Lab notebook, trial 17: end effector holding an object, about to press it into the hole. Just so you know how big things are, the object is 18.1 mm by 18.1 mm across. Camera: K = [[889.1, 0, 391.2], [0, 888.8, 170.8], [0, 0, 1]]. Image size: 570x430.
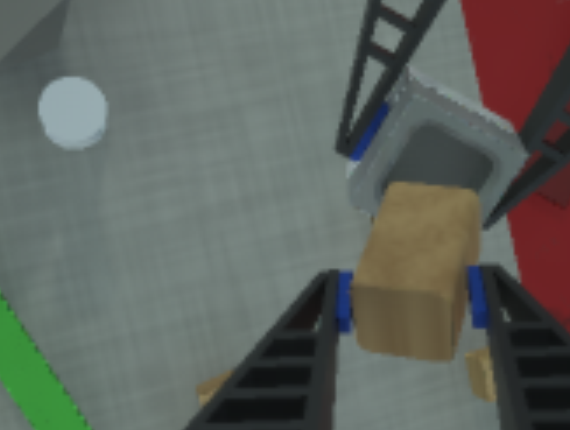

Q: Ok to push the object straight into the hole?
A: Not yet. Swing the object's back end 20 deg right and 15 deg toward the camera, pivoting on its leading end. Twist it 33 deg clockwise, as seen from its back end. Move the object 2.4 mm right and 2.2 mm toward the camera. Then slide it straight in.
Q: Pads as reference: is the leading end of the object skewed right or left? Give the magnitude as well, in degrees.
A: right, 15 deg
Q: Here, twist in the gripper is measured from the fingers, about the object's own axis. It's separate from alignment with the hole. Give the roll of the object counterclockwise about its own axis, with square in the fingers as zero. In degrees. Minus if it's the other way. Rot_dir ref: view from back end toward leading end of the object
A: +2
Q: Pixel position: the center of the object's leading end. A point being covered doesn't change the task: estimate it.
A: (434, 219)
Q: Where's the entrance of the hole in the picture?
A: (437, 180)
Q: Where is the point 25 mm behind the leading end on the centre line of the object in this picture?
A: (405, 313)
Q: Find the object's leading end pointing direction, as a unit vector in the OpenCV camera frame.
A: [0.24, -0.62, 0.75]
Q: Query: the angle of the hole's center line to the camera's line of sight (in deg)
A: 22 deg
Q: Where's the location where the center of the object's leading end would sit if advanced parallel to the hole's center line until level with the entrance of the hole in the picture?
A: (429, 192)
